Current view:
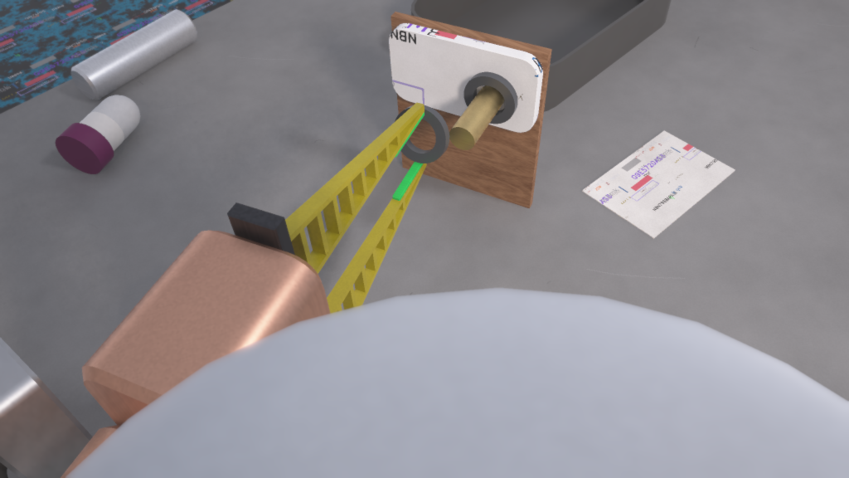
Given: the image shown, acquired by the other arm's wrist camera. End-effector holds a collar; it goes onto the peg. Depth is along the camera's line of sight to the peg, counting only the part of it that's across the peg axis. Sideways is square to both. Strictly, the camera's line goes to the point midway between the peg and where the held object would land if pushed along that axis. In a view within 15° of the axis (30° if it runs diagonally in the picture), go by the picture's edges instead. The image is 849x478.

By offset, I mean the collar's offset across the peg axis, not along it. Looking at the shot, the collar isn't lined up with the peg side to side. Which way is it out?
Left
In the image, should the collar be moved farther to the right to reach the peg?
Yes
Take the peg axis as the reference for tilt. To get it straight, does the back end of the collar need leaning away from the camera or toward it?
Away from the camera
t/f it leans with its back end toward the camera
true
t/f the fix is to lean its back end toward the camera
false
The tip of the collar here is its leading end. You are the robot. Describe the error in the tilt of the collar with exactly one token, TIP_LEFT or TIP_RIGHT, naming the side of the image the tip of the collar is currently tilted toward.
TIP_RIGHT
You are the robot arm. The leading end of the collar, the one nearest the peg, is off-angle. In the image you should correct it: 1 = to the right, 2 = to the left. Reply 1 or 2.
2
